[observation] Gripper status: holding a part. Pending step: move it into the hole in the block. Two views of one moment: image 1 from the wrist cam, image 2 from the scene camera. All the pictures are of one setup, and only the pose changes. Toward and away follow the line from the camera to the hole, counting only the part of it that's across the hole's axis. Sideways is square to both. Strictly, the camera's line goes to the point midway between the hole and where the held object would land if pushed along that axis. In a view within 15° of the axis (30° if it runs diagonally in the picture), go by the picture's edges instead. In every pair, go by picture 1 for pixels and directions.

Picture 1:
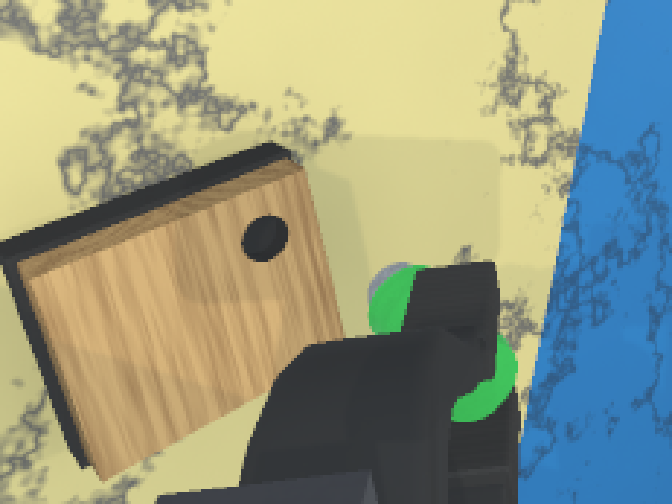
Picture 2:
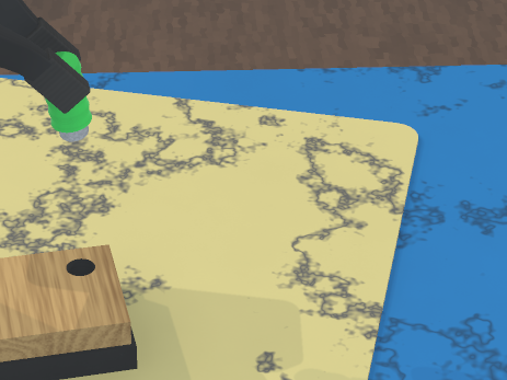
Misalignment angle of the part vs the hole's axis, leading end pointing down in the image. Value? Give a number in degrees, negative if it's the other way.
-10
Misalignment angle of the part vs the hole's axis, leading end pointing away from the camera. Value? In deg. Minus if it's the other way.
1
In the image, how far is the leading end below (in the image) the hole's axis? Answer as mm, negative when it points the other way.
-5.2
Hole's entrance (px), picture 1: (265, 238)
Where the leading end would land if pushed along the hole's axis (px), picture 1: (262, 207)

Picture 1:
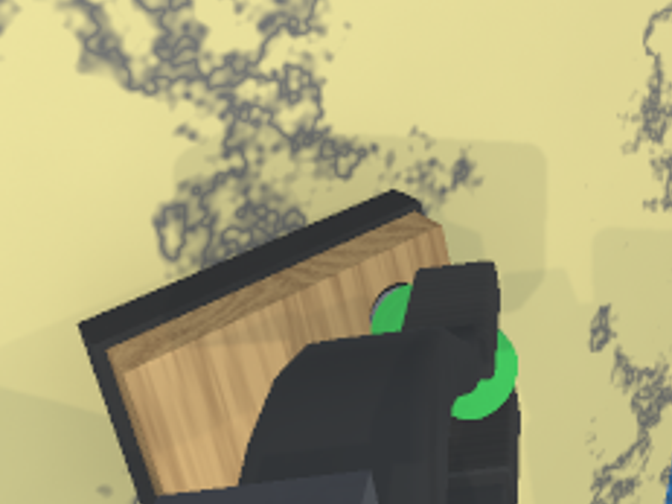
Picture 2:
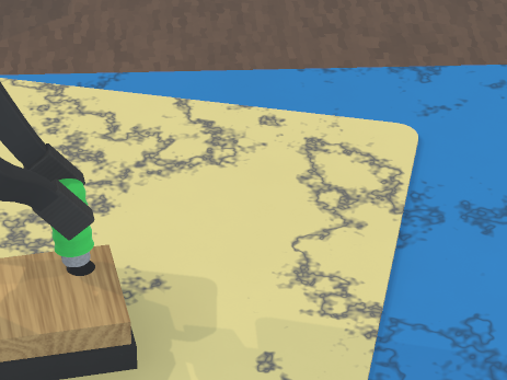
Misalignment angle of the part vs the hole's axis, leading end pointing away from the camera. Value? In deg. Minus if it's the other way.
7
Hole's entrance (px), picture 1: (396, 311)
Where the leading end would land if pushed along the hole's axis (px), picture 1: (389, 309)
